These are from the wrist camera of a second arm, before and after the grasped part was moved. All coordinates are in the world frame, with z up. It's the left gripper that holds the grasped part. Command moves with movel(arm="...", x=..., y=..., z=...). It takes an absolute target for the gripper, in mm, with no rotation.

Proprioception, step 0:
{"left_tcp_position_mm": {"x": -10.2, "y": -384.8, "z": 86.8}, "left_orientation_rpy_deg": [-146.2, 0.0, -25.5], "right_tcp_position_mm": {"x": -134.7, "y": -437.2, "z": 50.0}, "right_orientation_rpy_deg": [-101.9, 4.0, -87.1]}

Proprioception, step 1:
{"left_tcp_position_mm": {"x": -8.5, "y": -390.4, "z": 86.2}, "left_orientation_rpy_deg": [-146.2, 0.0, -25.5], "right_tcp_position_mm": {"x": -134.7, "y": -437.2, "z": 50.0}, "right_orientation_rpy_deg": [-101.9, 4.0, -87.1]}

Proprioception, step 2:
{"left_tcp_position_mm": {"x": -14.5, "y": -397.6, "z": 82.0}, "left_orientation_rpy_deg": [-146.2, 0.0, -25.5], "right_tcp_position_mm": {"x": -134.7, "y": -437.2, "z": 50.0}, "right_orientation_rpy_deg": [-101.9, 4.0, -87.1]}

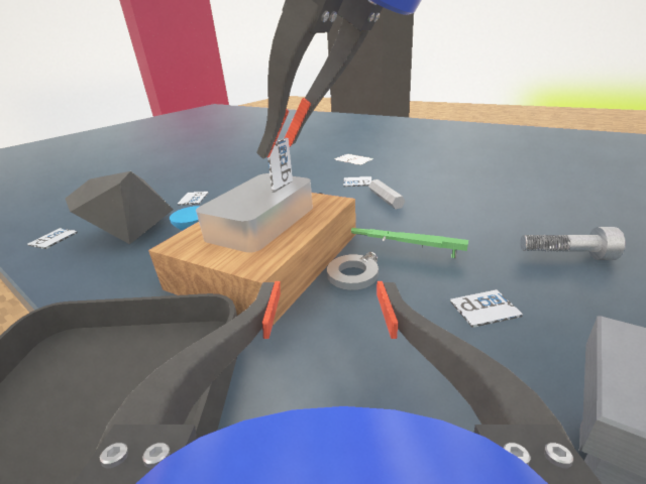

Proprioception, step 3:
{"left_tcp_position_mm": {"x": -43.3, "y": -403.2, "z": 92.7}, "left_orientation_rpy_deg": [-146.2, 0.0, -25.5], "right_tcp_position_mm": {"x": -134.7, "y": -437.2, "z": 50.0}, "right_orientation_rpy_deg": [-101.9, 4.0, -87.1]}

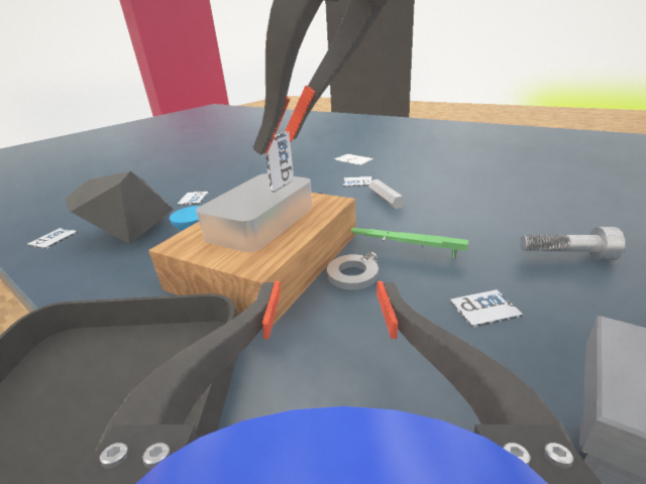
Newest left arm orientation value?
[-146.2, 0.0, -25.5]
